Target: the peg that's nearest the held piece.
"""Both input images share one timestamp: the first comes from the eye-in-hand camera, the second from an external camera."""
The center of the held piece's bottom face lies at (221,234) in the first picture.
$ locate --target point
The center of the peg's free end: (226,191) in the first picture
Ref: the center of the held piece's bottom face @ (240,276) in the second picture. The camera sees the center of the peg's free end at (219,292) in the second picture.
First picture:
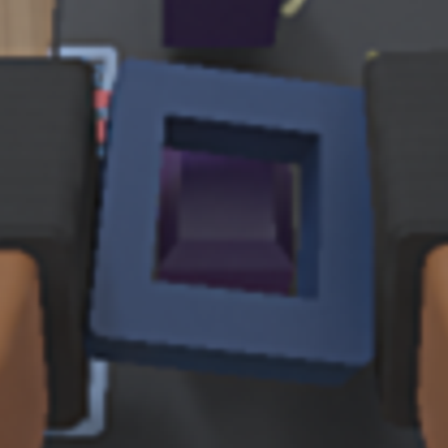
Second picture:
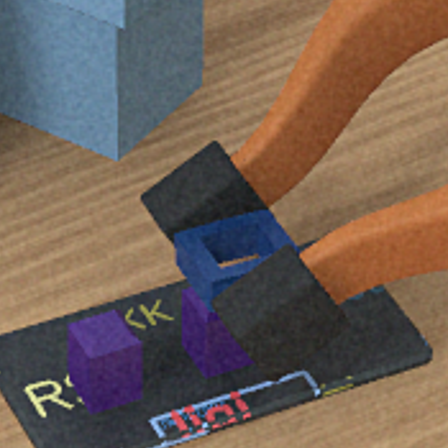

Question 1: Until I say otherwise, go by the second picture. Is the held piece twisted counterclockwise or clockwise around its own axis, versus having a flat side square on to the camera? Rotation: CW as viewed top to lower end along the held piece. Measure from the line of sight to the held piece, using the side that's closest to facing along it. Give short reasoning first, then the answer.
Across its lower end, its midline runs from (192,288) to (287,264)
Square to the camera, that would run from (189,279) to (291,273)
So it's rolled about 20° counterclockwise
So: Counterclockwise
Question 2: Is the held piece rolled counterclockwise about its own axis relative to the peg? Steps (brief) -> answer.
Across its lower end, its midline runs from (192,288) to (287,264)
Matched to the peg, that would run from (193,290) to (286,262)
So it's rolled about 4° clockwise
So: No
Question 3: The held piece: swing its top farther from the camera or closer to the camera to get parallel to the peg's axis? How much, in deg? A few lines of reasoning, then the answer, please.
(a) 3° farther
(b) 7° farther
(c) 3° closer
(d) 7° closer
If it were straight, the held piece would be seen about 50° from end-on
It's seen about 57° from end-on
Its top leans 57 - 50 = 7° farther from the camera, so its lower end points closer to the camera
So: d
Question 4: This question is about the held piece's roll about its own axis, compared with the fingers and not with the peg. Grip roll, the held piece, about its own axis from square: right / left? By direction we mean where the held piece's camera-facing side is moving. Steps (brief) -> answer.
Across its lower end, its midline runs from (192,288) to (287,264)
Square in the fingers, that would run from (193,290) to (286,262)
So it's rolled about 4° left
So: Left
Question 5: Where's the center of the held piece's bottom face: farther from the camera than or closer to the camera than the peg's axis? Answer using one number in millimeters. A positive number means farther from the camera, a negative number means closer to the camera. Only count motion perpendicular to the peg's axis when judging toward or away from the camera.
1.1
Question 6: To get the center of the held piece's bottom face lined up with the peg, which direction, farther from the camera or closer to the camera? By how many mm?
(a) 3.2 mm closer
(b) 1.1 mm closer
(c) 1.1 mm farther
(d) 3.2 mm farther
b
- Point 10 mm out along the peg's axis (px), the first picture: (233,139)
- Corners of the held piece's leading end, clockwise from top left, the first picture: (107,92), (348,123), (347,388), (77,360)
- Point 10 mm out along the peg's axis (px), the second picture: (220,245)
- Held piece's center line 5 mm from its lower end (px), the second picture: (239,251)
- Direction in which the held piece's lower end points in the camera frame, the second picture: [0.03, 0.87, 0.49]
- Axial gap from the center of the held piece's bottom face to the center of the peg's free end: 2.5 mm
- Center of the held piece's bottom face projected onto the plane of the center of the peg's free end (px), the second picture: (240,287)
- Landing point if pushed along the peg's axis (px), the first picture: (220,245)
